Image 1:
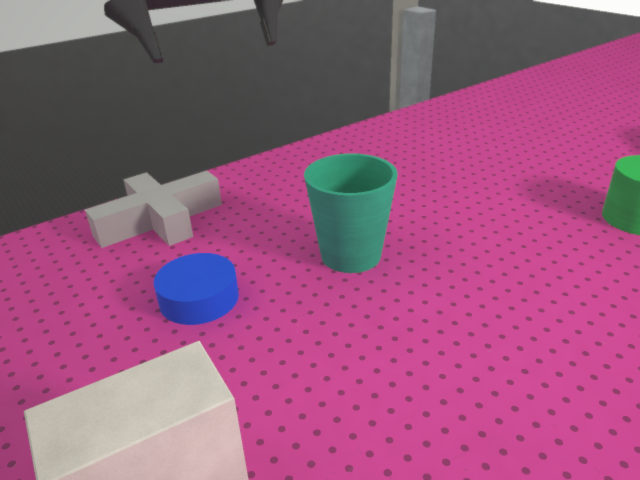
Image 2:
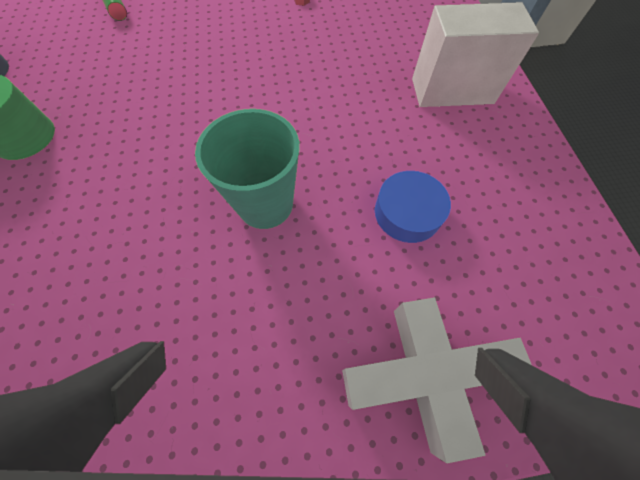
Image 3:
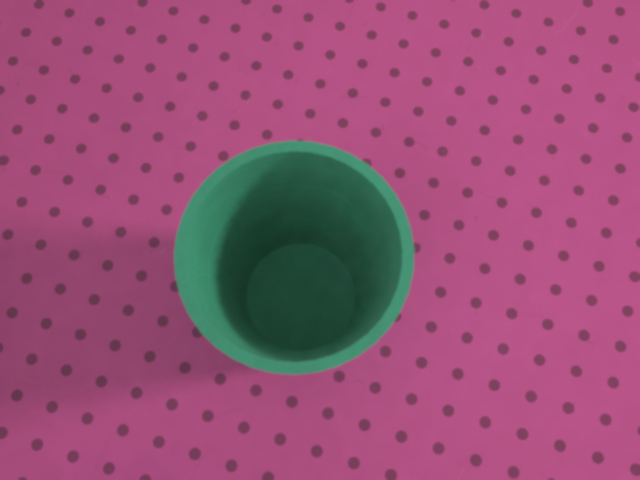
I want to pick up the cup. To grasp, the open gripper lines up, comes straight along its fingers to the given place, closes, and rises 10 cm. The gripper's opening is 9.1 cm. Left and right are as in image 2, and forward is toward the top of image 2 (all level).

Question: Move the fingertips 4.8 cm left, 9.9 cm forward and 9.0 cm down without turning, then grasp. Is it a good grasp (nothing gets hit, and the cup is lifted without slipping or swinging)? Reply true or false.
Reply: false

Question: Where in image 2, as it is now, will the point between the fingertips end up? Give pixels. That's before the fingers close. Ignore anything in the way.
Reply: (250, 214)
